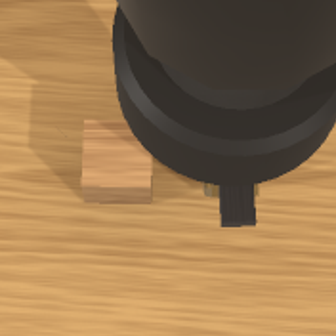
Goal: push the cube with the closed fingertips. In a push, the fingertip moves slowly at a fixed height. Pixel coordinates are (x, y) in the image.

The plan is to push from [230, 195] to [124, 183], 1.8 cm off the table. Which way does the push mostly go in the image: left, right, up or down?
left

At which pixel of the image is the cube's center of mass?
[118, 162]

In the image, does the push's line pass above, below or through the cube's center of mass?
Below it

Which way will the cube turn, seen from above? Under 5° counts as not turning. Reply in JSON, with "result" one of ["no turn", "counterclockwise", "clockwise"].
{"result": "clockwise"}
